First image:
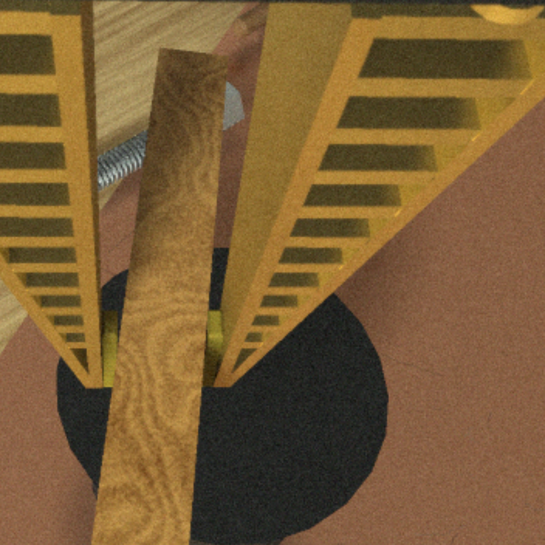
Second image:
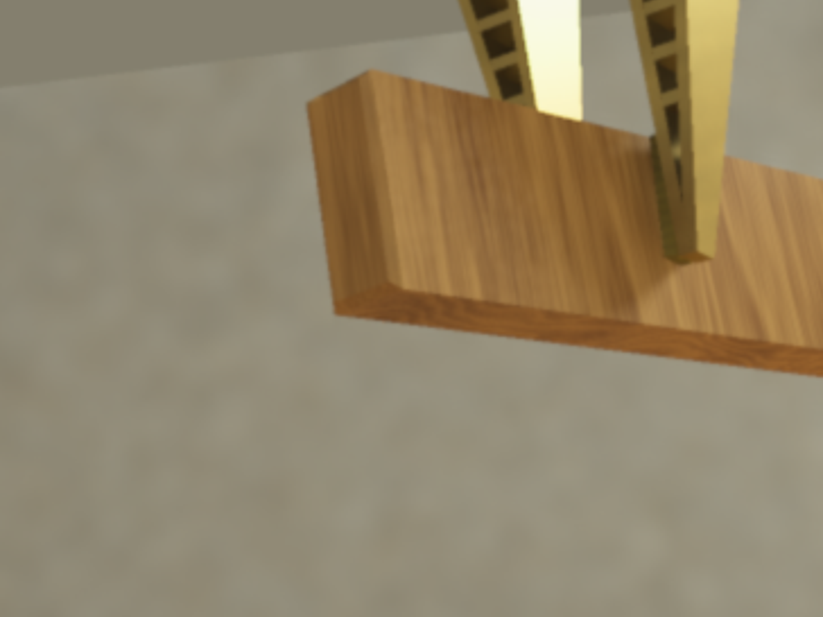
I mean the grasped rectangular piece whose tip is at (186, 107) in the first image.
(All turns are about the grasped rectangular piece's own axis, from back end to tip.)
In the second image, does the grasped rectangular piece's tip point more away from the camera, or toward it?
toward
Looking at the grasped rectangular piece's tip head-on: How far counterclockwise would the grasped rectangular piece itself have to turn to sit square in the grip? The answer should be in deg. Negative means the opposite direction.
-2
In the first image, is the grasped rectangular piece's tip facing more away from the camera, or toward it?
away
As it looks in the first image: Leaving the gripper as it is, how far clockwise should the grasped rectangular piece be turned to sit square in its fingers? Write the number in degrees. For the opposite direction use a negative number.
-2
